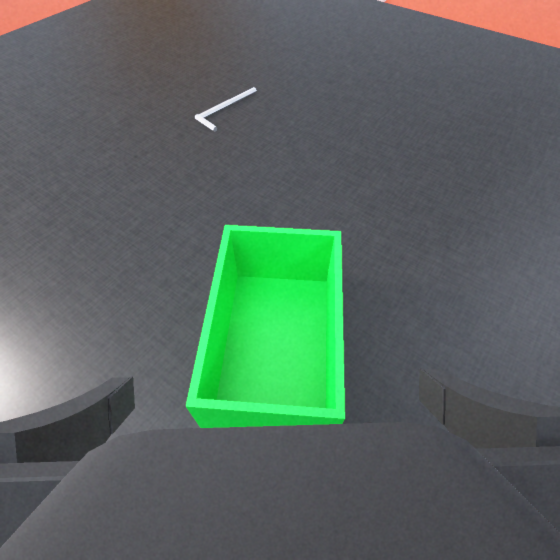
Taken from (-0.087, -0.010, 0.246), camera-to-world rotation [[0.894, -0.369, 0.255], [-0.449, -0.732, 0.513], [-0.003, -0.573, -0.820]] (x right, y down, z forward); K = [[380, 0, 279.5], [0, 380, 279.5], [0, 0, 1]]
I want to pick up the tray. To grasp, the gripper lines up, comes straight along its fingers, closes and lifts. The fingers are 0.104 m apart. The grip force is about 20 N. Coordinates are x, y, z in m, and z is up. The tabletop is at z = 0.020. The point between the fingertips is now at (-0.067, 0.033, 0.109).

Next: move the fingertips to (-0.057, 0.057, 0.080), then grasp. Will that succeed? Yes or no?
No

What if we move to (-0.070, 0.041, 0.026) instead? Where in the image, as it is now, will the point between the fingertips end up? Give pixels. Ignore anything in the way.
(267, 428)

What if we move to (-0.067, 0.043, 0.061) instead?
(269, 404)

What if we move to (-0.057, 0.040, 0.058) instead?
(290, 401)

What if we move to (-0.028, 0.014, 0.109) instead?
(396, 386)

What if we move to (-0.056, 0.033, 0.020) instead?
(296, 433)

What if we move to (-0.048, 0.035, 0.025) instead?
(307, 420)

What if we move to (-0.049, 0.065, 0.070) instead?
(282, 344)

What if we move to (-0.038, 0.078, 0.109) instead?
(289, 271)
